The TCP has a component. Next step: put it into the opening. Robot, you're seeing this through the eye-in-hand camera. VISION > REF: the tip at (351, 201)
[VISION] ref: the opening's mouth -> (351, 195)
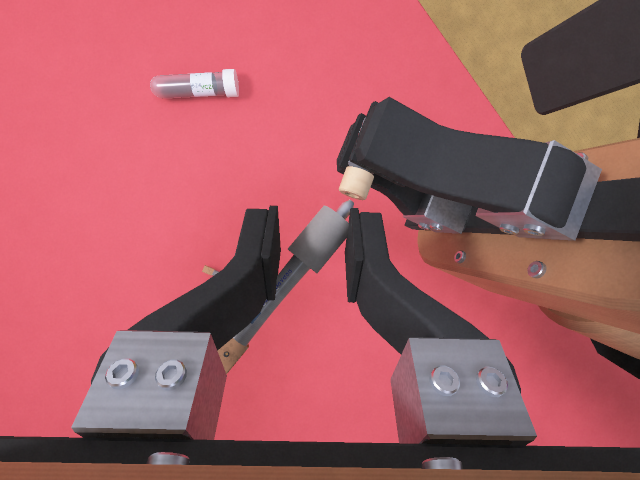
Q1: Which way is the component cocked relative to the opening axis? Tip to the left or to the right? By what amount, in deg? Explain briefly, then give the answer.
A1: Tip at (351, 201)
50 mm back along its center line: (235, 341)
If it were straight, that would be at (291, 369)
The difference has a component of 60.6 px to the left
At about 3.63 px/mm, that's 60.6 / 3.63 = 16.7 mm
Its rear end leans asin(16.7 / 50) = 20° that way, so its tip points to the right
Answer: right, 20°

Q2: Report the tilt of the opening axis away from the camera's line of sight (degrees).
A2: 79°

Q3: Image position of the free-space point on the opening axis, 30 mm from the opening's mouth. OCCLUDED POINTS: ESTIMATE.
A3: (316, 291)

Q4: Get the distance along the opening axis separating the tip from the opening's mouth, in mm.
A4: 2.3 mm

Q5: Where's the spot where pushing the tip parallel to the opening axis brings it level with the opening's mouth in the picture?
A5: (354, 194)

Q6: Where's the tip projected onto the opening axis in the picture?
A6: (349, 202)
